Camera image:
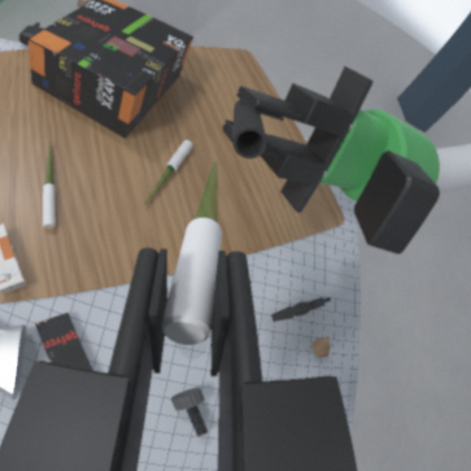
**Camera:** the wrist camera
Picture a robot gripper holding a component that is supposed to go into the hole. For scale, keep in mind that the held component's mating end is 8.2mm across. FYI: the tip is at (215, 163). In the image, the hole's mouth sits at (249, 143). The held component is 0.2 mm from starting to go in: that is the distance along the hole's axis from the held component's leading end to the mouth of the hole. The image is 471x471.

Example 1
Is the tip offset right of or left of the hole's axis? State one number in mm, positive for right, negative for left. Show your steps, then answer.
Tip at (215, 163), hole at (249, 143)
Gap along the axis ≈ 0.2 mm
Pushed straight in, it lands at (215, 162)
Its miss has a component of 33.8 px left
Scale that way ≈ 2.29 px/mm
Offset = 33.8 / 2.29 = 14.8 mm
Answer: -14.8
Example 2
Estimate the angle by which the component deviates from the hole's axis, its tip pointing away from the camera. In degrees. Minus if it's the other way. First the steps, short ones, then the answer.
Tip at (215, 163)
50 mm back along its center line: (204, 230)
If it were straight, that would be at (204, 230)
The difference has a component of 0.0 px away from the camera
At about 2.61 px/mm, that's 0.0 / 2.61 = 0.0 mm
Its rear end leans asin(0.0 / 50) = 0° that way
Answer: 0
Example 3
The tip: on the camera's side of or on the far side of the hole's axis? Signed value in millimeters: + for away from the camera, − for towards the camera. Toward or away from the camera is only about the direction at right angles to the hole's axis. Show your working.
Tip at (215, 163), hole at (249, 143)
Gap along the axis ≈ 0.2 mm
Pushed straight in, it lands at (215, 162)
Its miss has a component of 21.2 px away from the camera
Scale that way ≈ 2.13 px/mm
Offset = 21.2 / 2.13 = 10.0 mm
Answer: +10.0
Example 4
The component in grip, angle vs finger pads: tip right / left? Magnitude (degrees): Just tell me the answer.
6 degrees right
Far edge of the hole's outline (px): (249, 155)
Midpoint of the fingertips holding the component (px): (191, 284)
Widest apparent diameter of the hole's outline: 27 px
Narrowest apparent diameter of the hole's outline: 26 px
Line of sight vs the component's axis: 25 degrees
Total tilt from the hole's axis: 0 degrees
